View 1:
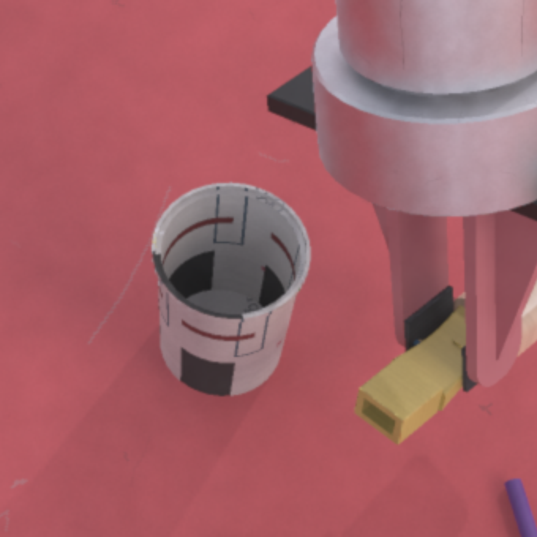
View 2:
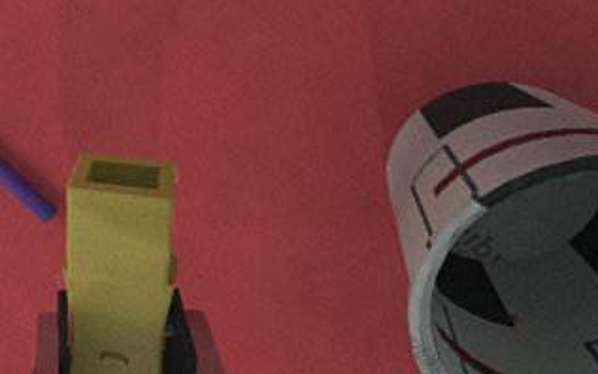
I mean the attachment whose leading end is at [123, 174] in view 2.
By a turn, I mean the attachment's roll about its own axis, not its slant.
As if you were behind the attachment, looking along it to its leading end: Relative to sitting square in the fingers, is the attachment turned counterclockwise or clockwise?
counterclockwise

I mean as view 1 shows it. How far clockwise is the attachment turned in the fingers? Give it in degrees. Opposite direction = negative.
13

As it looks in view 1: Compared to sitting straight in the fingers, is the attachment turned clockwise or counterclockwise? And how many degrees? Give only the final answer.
clockwise, 13°
